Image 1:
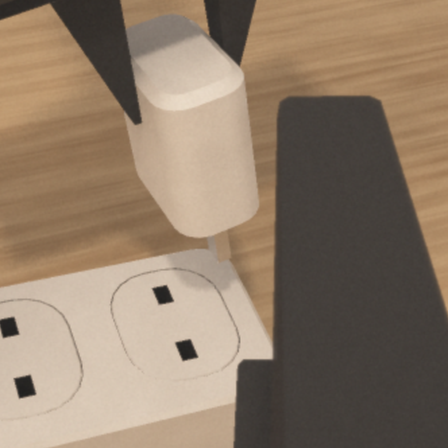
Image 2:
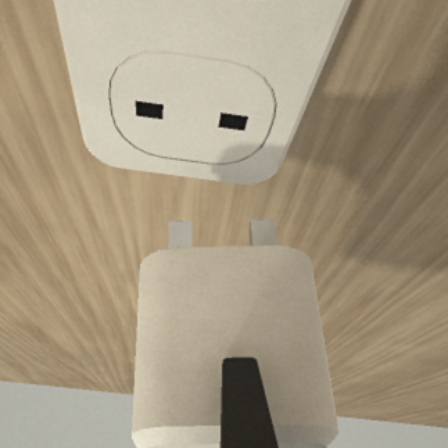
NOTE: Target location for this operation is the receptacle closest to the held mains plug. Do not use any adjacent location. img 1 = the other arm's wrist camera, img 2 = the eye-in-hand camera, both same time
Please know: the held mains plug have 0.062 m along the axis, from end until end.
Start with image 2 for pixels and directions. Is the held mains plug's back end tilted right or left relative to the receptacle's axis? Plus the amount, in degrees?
6° right
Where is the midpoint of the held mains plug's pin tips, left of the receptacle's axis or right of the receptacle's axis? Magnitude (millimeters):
10.8 mm right
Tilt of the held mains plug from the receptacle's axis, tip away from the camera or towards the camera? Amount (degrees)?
10° away
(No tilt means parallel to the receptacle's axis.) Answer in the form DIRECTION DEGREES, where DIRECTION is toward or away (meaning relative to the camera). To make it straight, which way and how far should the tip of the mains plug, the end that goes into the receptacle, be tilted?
toward 10
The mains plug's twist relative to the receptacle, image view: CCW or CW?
CCW
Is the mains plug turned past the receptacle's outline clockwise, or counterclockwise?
counterclockwise
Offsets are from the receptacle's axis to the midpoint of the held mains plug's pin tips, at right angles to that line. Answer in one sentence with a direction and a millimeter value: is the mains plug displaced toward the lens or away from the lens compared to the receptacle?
It is displaced 11.9 mm away from the lens.
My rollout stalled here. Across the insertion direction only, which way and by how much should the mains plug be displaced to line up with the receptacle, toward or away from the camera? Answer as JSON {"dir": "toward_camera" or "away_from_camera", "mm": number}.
{"dir": "toward_camera", "mm": 11.9}
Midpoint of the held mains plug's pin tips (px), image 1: (203, 232)
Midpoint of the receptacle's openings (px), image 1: (174, 321)
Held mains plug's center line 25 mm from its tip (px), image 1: (192, 166)
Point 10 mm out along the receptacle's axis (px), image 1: (176, 299)
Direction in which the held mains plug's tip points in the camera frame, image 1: [0.15, 0.75, 0.64]
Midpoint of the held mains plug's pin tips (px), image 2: (220, 223)
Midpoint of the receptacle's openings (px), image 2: (191, 116)
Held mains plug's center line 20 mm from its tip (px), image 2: (223, 285)
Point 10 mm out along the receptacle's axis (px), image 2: (187, 147)
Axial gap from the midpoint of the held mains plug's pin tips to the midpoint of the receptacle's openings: 23.3 mm
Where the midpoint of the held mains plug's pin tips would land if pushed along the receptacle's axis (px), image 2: (227, 152)
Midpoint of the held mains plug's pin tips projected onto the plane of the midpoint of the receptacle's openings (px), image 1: (198, 286)
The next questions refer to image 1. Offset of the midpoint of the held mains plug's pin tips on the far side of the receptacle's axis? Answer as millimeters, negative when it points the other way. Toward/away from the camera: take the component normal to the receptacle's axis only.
14.9
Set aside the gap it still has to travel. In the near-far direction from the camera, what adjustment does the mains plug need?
Move it nearer the camera.
